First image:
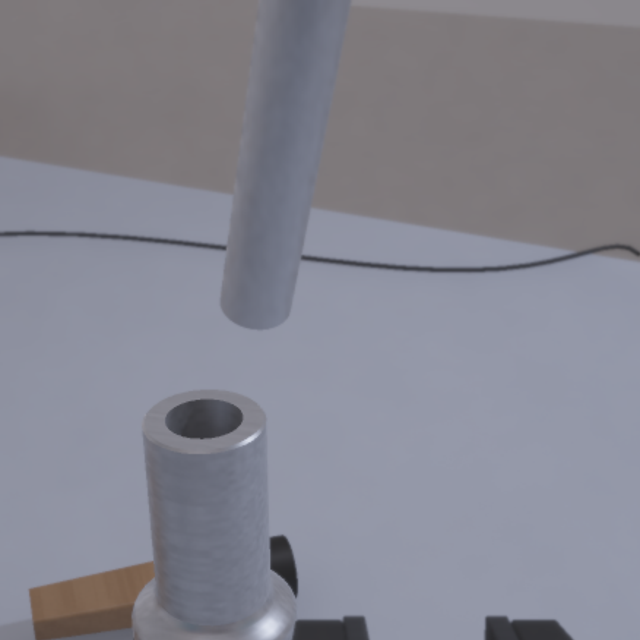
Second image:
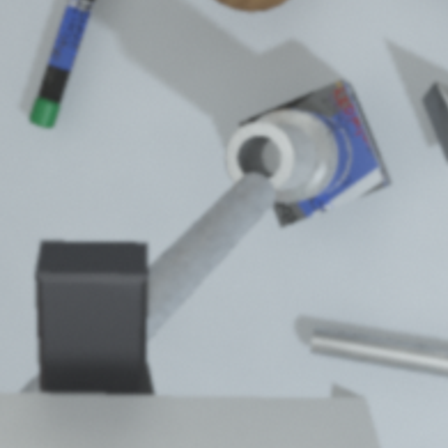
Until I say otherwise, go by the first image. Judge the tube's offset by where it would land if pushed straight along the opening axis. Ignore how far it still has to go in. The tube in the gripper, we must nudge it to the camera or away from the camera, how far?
Away from the camera, 3 mm.
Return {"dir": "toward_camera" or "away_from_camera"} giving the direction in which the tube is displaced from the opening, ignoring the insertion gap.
{"dir": "toward_camera"}
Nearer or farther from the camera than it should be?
nearer
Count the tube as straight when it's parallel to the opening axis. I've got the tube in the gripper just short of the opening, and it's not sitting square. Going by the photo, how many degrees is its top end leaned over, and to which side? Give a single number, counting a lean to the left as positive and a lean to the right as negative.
-7°
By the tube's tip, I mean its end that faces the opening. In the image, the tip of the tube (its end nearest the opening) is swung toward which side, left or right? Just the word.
left
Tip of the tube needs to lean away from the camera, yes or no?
No
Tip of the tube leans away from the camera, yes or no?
Yes
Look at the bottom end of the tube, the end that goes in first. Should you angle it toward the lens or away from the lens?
toward
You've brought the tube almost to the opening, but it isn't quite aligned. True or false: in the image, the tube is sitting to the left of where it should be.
False
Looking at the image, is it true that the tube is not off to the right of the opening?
No
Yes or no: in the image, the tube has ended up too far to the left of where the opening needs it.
No
